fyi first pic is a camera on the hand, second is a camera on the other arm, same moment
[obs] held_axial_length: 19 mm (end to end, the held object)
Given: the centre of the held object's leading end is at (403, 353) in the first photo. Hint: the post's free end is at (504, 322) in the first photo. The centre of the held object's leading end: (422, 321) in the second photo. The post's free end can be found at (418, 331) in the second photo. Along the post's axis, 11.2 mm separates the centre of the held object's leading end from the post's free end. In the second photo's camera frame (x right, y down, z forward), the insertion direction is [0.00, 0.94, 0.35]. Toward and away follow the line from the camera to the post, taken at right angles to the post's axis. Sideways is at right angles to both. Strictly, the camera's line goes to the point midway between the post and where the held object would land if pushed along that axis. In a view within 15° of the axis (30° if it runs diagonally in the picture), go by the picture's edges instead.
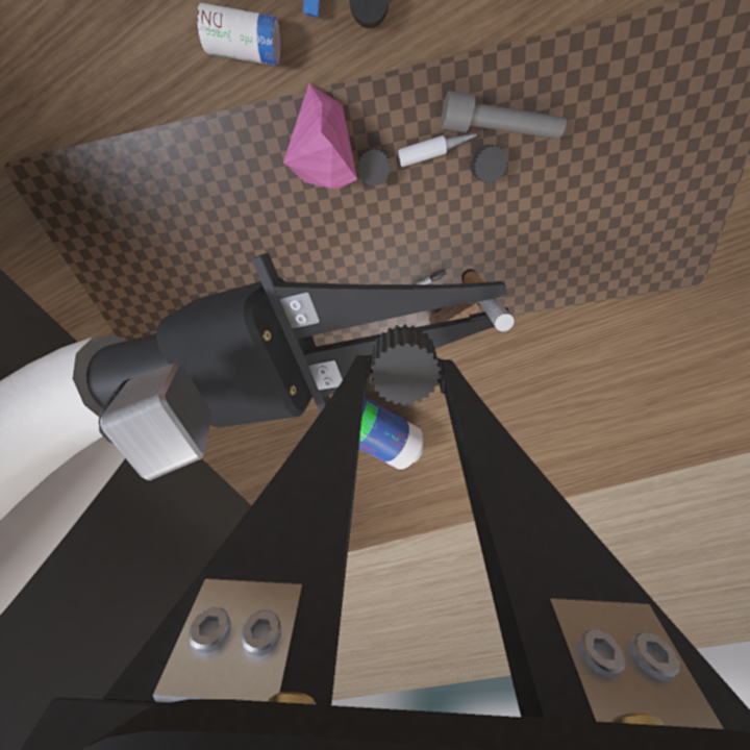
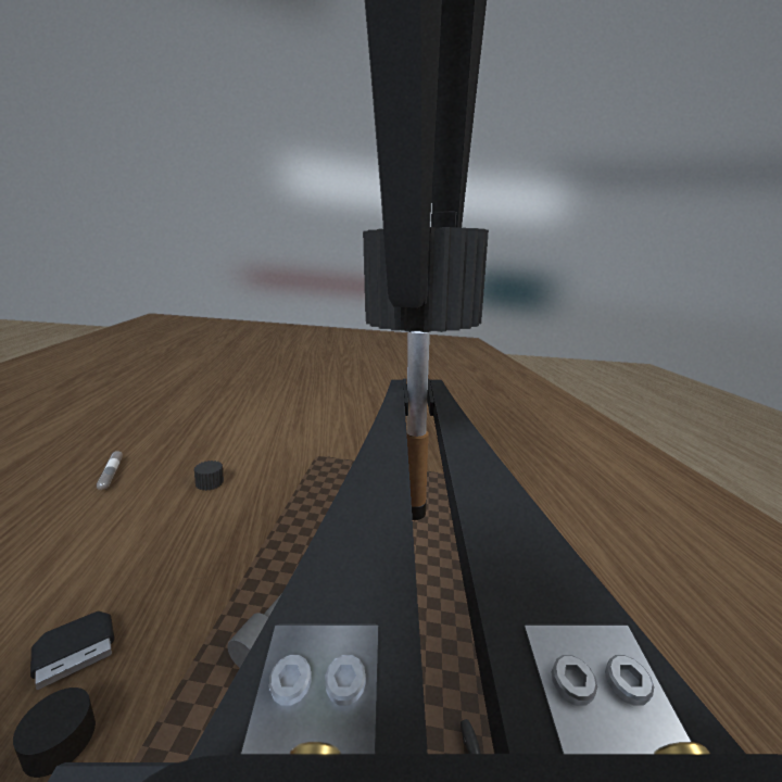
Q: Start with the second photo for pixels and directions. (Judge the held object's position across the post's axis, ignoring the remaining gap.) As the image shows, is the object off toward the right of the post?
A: Yes

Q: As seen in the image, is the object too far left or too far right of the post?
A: Too far right

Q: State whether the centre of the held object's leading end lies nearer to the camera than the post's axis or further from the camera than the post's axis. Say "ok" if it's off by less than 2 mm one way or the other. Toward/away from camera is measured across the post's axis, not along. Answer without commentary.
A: Nearer
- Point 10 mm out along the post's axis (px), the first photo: (511, 331)
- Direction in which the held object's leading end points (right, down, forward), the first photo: [0.03, -0.49, 0.87]
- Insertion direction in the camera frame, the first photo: [0.03, -0.49, 0.87]
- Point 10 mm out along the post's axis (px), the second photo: (419, 302)
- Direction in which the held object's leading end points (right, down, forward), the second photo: [0.01, 0.94, 0.34]
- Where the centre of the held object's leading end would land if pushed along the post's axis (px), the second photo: (421, 367)
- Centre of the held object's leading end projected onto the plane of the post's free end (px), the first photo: (402, 342)
